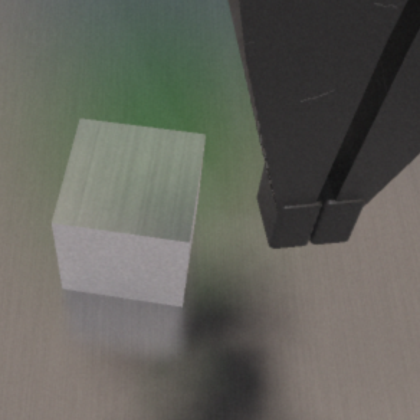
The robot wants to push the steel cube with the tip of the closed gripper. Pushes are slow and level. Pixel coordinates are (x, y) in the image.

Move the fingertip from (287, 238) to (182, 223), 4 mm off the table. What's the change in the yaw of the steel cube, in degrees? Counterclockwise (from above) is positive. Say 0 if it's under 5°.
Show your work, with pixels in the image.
In the image, it goes mostly left.
The center of mass is at (131, 214). Projected to the push's height, it's at (132, 237).
The push's line passes above the center of mass.
Pushing left, above the center of mass, turns it counterclockwise.
Answer: 16
